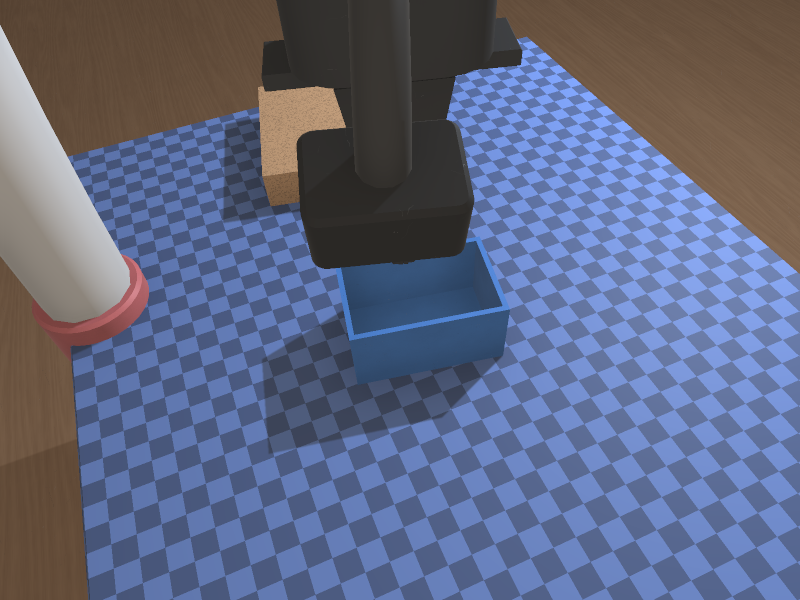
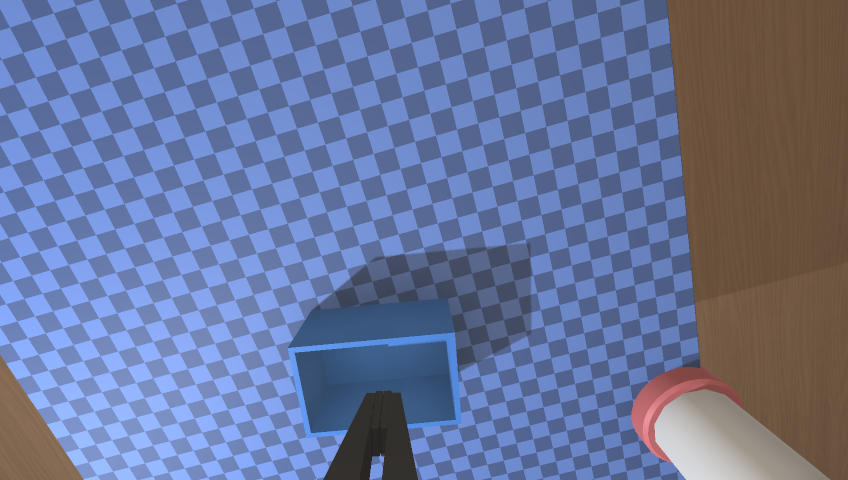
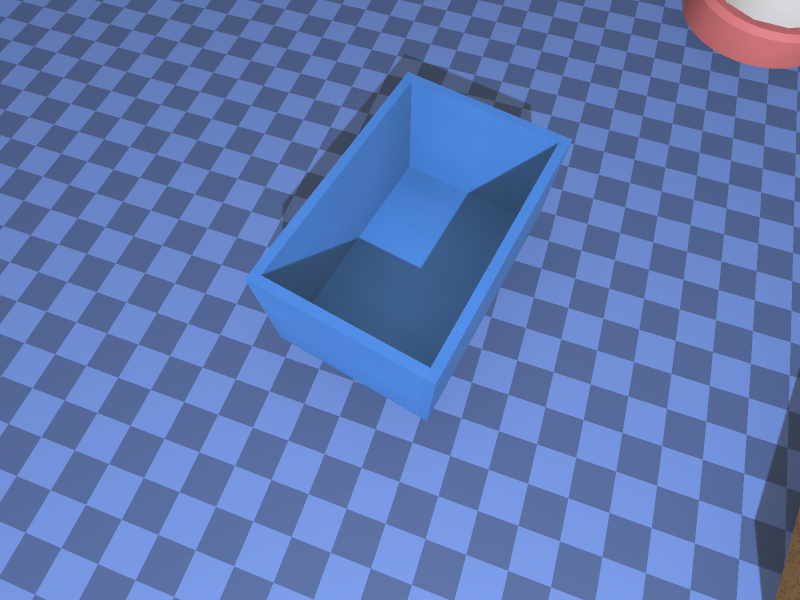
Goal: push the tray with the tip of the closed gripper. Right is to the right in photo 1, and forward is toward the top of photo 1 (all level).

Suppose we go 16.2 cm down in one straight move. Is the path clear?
Yes
